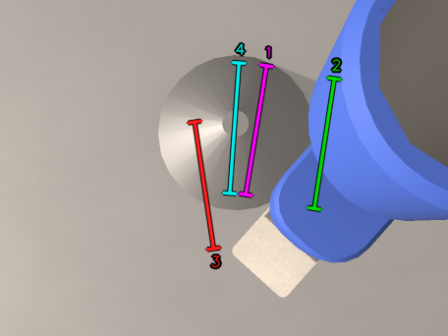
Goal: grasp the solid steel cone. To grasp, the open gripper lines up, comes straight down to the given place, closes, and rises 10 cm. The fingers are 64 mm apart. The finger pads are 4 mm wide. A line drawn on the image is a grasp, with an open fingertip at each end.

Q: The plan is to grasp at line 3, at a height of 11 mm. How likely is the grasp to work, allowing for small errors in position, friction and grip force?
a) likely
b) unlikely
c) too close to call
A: b
